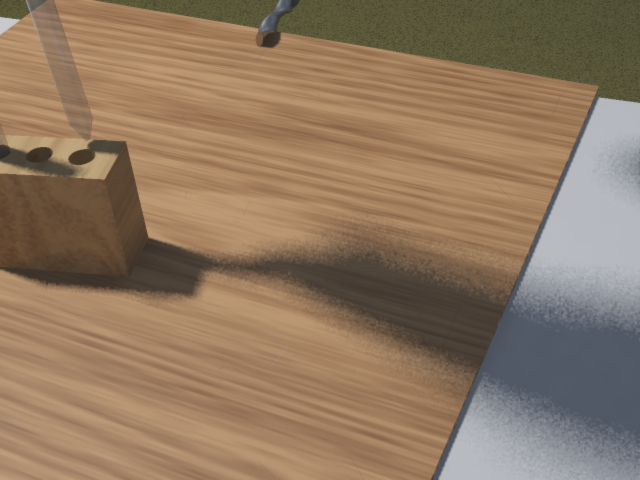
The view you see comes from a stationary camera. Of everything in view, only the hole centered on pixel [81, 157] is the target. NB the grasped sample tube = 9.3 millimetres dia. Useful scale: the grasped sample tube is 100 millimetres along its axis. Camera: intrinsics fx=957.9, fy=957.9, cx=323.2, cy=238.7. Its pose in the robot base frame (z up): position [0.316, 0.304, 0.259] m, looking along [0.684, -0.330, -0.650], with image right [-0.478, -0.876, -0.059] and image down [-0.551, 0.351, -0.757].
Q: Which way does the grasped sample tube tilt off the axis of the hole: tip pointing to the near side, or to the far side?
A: Near side

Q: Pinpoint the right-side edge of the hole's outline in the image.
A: (95, 153)

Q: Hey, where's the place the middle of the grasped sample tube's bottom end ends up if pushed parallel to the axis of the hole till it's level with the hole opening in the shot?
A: (88, 143)

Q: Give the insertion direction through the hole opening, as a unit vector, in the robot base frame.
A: [0.00, 0.00, -1.00]

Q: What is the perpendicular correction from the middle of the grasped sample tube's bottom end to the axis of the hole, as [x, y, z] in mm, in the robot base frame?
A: [-7.4, 5.0, 0.0]

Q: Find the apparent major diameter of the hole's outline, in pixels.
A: 28 px

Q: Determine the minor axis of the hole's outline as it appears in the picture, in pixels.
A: 15 px

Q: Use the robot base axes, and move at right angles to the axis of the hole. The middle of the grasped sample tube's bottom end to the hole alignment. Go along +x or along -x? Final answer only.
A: -x

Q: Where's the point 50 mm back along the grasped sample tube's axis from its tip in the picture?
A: (45, 17)

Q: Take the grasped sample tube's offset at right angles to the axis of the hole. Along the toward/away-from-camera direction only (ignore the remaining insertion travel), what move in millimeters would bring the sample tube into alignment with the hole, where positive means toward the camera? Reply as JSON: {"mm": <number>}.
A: {"mm": 8.1}

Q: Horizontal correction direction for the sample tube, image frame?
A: left

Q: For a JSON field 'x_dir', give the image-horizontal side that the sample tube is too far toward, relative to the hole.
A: right

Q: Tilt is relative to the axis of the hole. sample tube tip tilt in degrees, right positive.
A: 3.5

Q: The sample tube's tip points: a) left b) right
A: b

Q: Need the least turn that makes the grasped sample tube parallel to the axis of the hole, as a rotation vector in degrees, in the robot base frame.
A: [2, -10, 0]
